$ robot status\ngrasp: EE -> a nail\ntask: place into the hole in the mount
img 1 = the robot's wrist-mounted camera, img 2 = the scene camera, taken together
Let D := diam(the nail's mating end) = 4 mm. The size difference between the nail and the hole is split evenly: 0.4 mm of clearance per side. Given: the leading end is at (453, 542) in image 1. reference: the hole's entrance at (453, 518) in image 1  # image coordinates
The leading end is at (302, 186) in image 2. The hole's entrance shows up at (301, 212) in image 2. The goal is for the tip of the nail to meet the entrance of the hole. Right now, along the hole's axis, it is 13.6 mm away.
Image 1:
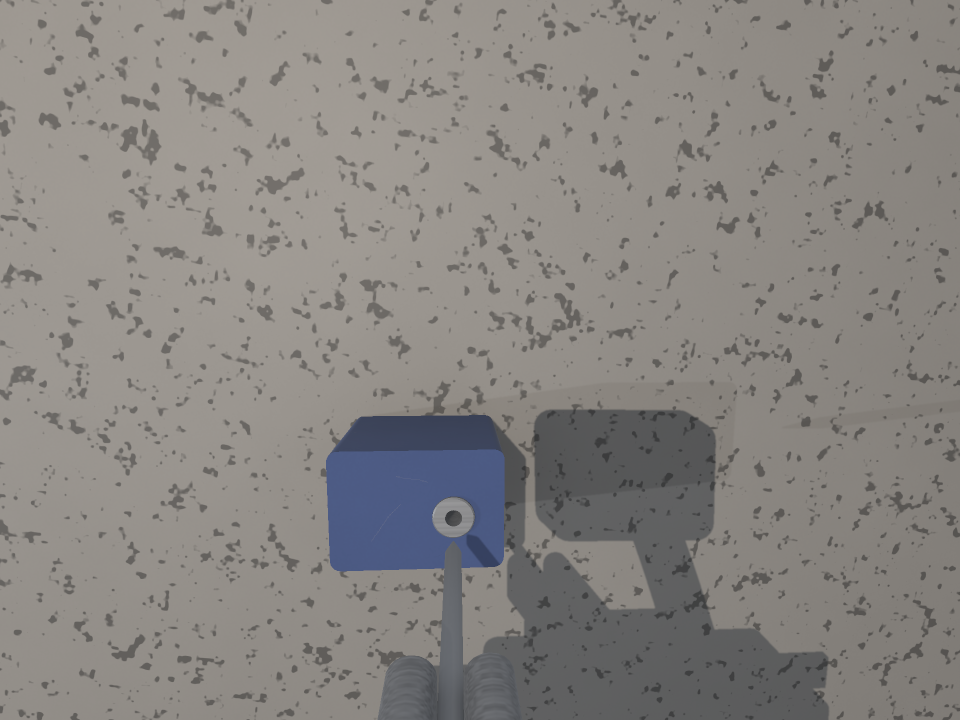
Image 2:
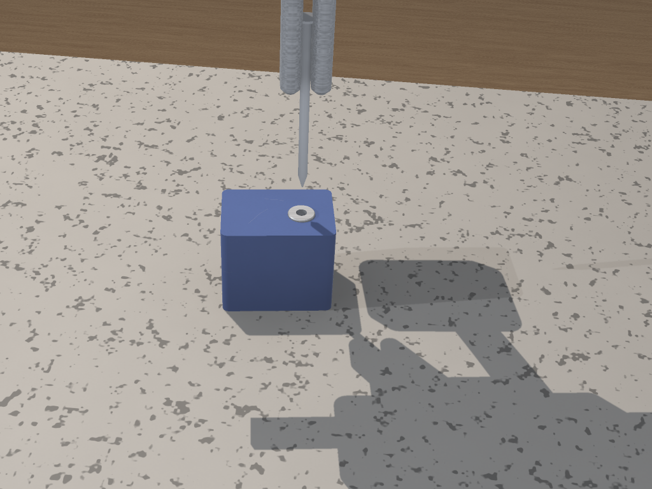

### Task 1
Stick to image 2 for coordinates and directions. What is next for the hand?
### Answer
It's lined up and straight, so guide it straight in.
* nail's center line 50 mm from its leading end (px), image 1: (450, 695)
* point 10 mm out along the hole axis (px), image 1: (453, 534)
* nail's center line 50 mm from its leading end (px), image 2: (305, 81)
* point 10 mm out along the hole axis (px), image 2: (302, 193)
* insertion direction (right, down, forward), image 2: [-0.04, 0.80, 0.60]
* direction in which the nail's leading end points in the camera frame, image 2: [-0.04, 0.80, 0.60]
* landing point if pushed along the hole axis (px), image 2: (301, 212)
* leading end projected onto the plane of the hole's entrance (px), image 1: (453, 519)
